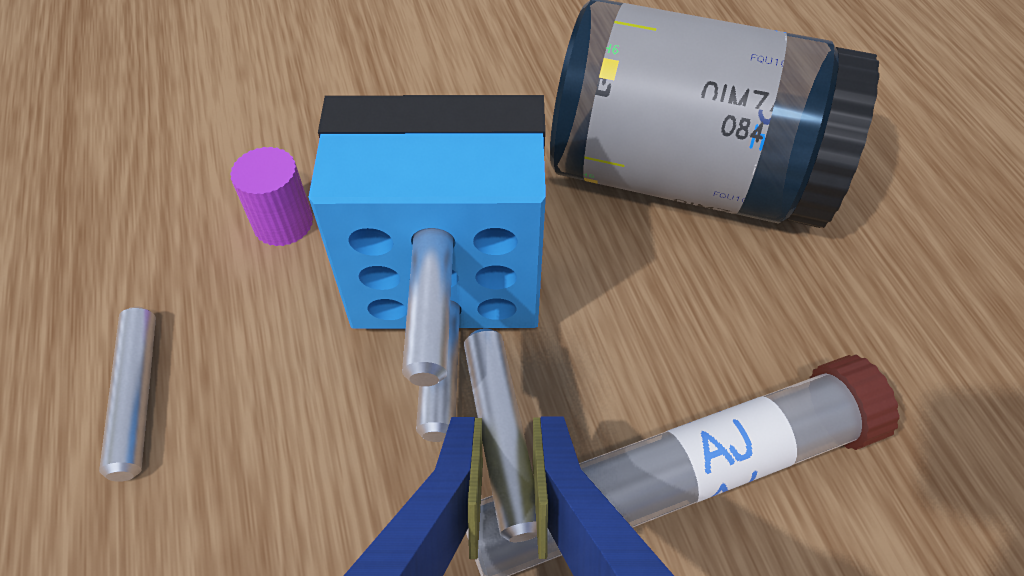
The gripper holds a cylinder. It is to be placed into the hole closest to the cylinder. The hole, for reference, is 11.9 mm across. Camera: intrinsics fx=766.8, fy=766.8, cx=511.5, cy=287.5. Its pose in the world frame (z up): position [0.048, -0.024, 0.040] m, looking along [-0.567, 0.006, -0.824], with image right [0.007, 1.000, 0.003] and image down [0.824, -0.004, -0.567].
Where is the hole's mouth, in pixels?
(496, 277)

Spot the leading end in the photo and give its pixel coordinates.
(482, 335)

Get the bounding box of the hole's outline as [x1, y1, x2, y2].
[475, 265, 516, 289]

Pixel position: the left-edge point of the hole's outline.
(475, 277)

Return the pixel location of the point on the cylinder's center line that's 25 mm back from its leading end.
(499, 418)

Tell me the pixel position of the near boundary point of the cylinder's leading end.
(482, 328)

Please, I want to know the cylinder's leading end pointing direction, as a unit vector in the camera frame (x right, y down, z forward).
[-0.20, -0.82, 0.53]

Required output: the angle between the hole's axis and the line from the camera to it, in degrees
55

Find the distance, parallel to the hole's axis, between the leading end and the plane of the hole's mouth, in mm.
18.0 mm

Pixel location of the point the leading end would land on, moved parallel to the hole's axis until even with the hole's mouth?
(483, 281)

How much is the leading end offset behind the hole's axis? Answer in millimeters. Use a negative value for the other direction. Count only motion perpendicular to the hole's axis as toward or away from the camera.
2.0

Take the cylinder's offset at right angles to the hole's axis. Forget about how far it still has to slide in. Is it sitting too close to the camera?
No

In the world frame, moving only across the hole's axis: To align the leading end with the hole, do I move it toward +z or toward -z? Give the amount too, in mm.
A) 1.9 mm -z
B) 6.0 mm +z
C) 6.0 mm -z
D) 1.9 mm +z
D

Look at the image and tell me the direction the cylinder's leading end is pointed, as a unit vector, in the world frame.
[-0.98, -0.19, 0.03]

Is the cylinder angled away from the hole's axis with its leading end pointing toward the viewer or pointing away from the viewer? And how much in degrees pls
1 degree toward

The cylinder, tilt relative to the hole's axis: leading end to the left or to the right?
Left

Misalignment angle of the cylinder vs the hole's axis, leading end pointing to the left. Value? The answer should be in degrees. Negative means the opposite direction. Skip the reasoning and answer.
11

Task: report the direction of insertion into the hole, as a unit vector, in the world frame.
[-1.00, 0.00, 0.00]
